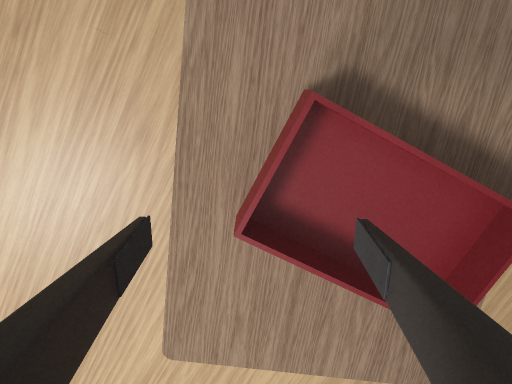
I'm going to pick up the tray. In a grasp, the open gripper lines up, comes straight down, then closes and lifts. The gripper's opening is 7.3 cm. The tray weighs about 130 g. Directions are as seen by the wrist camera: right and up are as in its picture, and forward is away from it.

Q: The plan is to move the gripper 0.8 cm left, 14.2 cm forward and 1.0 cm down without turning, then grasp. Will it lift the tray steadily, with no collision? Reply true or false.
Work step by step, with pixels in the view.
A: Open fingertips: (196, 222) and (292, 224)
Their height above the table: 1.4 cm
Way in: clear.
The fingers overlap it by 2.5 cm from their tips.
Width at the pads: 1.7 cm
Once gripped, the pads press on it about 20° from head-on.
Weight: about 130 g
Center of mass: (376, 214), 10.0 cm horizontally from the middle of where it's gripped
The pads can hold that.
Answer: true

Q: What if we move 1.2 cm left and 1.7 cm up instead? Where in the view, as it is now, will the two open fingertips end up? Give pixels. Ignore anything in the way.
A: (117, 182) and (321, 184)

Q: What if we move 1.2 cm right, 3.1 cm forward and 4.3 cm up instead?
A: (200, 127) and (362, 129)

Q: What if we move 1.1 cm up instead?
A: (151, 200) and (354, 203)

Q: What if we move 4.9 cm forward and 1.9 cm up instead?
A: (180, 181) and (327, 183)

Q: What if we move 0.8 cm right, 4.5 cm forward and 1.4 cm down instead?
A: (195, 249) and (345, 250)

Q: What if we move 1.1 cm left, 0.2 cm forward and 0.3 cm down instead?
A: (124, 239) and (324, 241)

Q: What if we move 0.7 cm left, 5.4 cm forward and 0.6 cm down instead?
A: (168, 231) and (310, 232)
